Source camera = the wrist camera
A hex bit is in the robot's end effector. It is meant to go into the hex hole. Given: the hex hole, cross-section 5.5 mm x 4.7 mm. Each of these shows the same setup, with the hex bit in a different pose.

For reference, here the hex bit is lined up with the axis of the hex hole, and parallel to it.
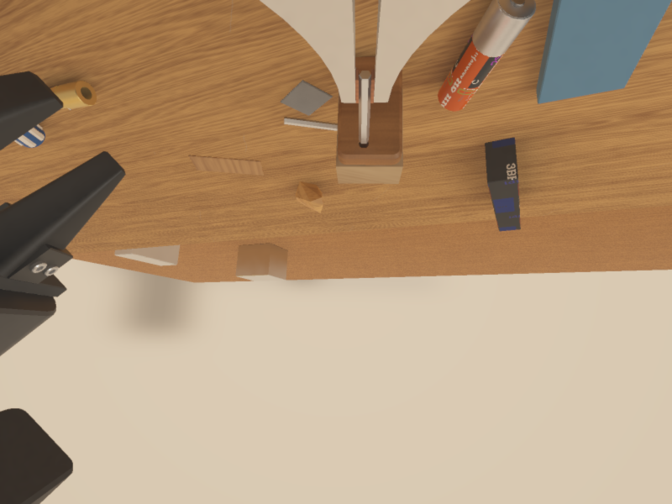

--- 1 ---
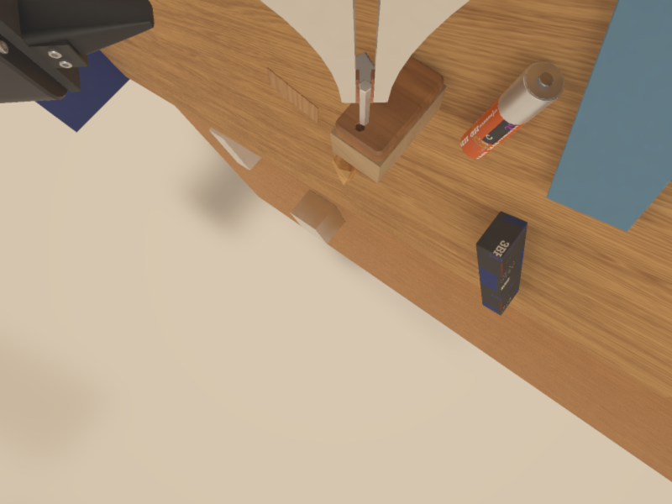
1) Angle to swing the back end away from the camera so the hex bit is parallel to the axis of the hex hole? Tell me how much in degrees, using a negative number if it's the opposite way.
18

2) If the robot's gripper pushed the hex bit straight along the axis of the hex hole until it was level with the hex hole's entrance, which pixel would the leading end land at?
(363, 133)

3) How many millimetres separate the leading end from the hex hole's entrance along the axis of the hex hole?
11.9 mm

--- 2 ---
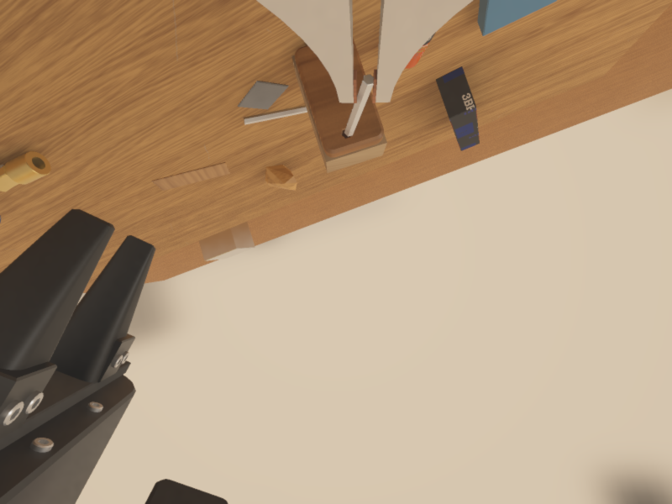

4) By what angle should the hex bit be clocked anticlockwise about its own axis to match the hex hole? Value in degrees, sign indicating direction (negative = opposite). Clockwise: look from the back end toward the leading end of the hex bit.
2

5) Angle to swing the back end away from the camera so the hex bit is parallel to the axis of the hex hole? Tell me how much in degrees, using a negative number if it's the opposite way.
-3

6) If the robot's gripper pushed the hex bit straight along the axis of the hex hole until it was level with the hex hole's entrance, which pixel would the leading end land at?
(348, 138)

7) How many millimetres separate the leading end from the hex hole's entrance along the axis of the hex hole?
8.1 mm

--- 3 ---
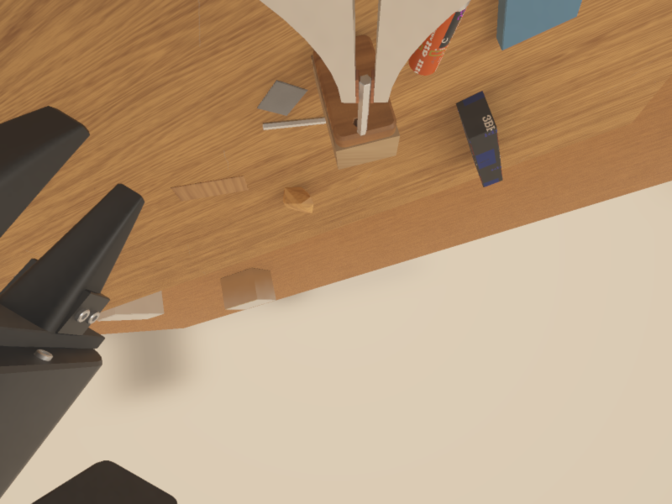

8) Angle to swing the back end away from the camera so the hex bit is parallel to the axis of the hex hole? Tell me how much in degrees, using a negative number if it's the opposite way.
8

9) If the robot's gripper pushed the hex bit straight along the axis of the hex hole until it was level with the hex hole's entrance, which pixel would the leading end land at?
(361, 134)

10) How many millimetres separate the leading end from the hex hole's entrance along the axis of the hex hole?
3.3 mm

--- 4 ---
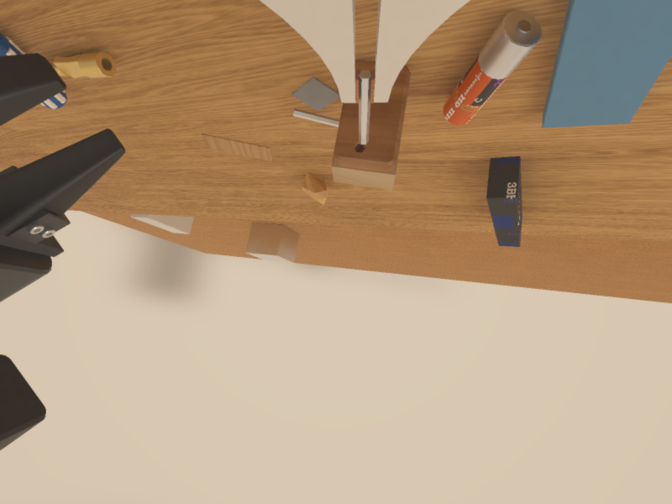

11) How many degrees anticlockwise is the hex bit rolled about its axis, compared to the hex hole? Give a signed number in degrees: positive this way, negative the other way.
8

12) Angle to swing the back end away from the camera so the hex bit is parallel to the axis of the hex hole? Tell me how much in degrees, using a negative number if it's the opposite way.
-2

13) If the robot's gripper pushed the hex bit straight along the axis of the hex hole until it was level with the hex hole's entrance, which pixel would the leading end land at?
(363, 148)

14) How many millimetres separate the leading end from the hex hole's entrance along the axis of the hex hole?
8.0 mm

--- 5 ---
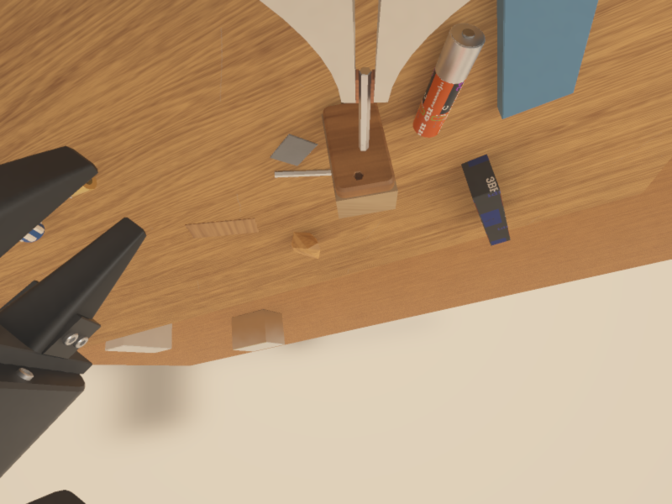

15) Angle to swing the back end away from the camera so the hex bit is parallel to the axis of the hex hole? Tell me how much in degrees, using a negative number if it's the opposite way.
0

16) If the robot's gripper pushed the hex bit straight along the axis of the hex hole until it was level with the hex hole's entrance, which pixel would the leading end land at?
(364, 170)

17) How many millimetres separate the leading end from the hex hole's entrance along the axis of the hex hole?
20.4 mm
